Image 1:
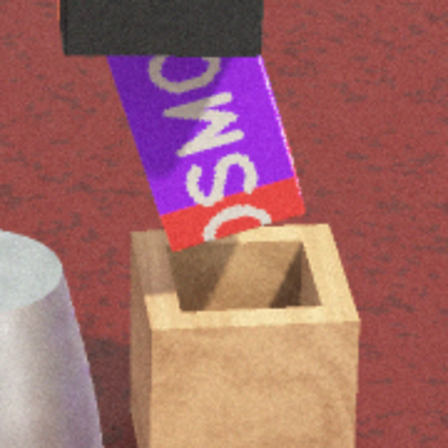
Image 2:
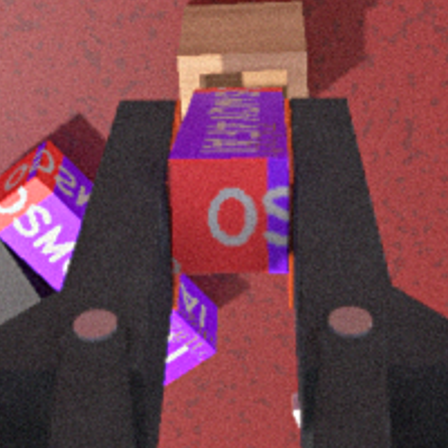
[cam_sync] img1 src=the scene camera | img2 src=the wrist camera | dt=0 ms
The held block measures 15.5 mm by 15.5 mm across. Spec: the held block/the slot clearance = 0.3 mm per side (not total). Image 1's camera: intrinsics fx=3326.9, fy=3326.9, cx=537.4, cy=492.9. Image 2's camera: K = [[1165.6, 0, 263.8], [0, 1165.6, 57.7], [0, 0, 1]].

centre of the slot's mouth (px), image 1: (242, 275)
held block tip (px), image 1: (233, 201)
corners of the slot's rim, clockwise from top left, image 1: (165, 245), (302, 239), (322, 306), (180, 312)
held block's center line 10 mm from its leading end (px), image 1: (208, 126)
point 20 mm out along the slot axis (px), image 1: (246, 118)
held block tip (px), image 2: (239, 130)
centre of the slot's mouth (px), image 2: (244, 110)
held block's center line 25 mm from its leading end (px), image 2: (235, 161)
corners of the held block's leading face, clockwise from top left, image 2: (194, 87), (282, 86), (282, 171), (196, 172)
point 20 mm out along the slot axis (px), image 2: (244, 165)
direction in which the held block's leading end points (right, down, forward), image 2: [0.00, -0.14, 0.99]
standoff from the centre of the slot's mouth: 10.0 mm
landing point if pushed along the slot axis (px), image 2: (239, 104)
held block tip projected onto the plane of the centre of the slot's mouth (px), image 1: (231, 279)
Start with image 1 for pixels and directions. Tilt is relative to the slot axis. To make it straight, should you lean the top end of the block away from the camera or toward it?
away
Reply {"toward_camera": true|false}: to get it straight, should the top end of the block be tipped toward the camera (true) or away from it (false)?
{"toward_camera": false}
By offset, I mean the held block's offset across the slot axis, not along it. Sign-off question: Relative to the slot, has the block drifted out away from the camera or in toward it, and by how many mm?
In toward the camera, 1.1 mm
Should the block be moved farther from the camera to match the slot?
Yes
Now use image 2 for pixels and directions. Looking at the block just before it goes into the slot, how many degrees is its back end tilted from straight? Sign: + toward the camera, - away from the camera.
+17°
